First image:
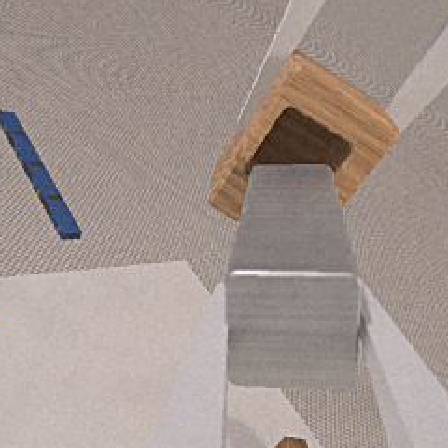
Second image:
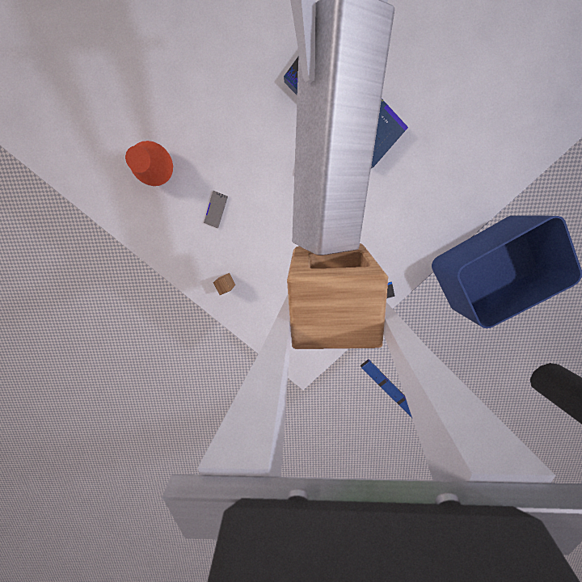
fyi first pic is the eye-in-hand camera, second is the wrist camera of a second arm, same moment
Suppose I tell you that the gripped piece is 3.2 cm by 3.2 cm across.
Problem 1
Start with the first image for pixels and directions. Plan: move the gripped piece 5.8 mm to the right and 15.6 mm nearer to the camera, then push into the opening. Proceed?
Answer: No. Tilt the gripped piece's rear end 2 deg to the right and 6 deg further from the camera, pivoting on its tip. Twist it 33 deg clockwise, as seen from its rear end. Then make that move, and guide it straight in.
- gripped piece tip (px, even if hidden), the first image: (290, 203)
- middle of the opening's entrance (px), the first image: (297, 160)
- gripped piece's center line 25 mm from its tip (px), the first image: (290, 223)
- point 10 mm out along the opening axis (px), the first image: (299, 169)
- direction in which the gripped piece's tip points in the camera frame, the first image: [0.13, -0.37, 0.92]
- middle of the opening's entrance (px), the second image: (337, 258)
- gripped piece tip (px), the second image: (324, 245)
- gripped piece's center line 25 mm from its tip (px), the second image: (328, 204)
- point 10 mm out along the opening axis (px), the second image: (337, 241)
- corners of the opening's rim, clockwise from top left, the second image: (309, 252), (360, 250), (371, 266), (309, 268)
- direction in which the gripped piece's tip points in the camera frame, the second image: [-0.03, 0.90, 0.44]
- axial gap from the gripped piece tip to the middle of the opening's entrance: 4.2 mm
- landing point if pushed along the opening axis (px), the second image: (324, 252)
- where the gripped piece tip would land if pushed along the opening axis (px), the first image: (290, 199)
